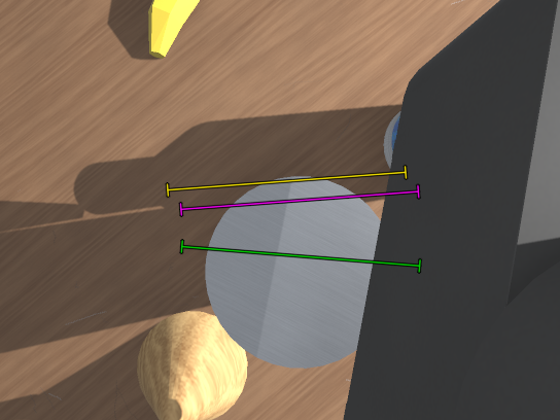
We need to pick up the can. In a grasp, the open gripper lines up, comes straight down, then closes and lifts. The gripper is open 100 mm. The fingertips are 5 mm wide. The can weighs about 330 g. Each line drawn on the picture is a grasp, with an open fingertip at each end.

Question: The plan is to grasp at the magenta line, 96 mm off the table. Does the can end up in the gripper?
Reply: No.
